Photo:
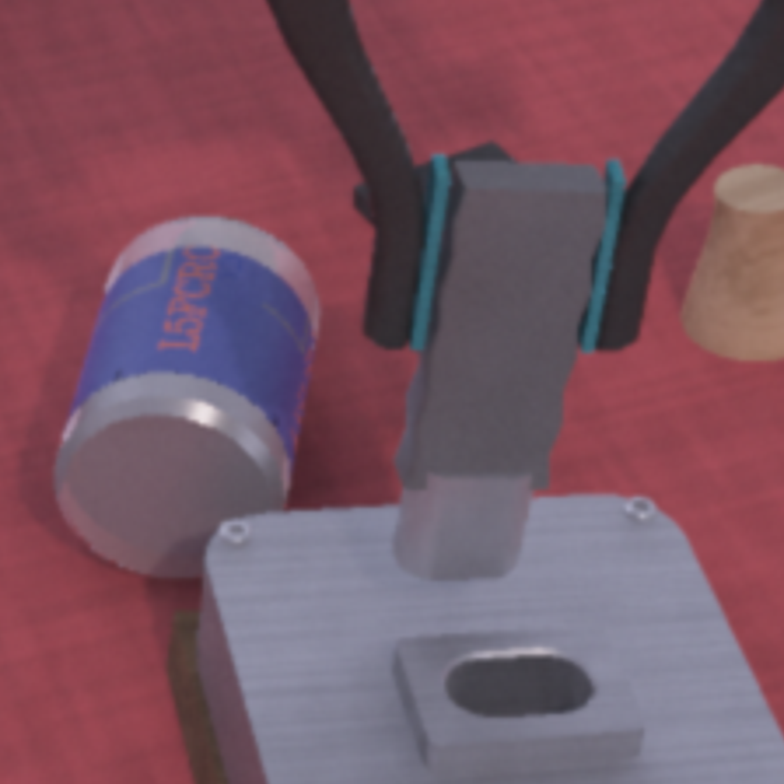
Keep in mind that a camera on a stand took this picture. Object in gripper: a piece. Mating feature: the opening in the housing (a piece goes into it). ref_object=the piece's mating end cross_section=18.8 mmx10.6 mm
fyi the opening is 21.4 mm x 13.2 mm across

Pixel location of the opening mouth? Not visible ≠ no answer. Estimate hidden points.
[519, 682]

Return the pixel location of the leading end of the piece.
[454, 558]

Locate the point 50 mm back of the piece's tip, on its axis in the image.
[512, 268]

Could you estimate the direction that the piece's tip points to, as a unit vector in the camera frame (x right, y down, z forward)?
[-0.18, 0.85, 0.49]

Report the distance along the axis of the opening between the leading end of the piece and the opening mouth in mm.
7.5 mm

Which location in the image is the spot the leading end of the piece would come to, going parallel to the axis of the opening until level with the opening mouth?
[448, 599]

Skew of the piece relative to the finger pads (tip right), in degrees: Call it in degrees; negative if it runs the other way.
-2

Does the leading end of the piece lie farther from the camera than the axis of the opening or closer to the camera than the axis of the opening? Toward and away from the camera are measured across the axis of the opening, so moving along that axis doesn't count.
Farther

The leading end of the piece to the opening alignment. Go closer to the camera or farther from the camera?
Closer

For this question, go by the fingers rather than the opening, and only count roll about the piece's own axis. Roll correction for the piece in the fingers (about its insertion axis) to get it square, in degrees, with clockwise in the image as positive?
4°

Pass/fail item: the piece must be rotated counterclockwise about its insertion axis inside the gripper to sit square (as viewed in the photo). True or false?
False

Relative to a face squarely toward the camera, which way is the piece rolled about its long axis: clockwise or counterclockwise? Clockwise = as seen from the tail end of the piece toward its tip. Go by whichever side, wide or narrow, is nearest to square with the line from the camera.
Counterclockwise

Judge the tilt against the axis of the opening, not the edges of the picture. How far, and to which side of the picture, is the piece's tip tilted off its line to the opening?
2° to the left

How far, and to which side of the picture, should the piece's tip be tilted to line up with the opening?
2° to the right

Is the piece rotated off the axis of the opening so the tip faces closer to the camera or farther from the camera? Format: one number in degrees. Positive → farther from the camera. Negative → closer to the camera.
-1
